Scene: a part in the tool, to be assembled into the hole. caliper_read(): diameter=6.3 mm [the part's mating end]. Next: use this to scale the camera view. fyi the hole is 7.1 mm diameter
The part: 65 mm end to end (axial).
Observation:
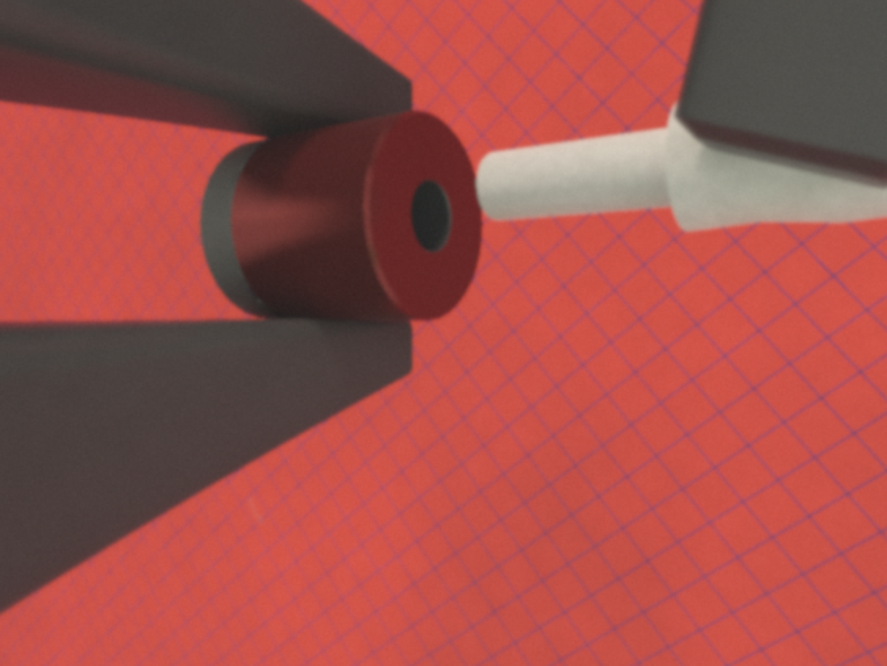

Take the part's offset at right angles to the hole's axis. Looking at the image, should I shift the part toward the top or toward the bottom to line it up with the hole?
Shift it toward the bottom of the image.

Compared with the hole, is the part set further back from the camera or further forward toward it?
Further forward

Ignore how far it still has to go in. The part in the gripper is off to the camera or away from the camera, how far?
To the camera, 1.5 mm.
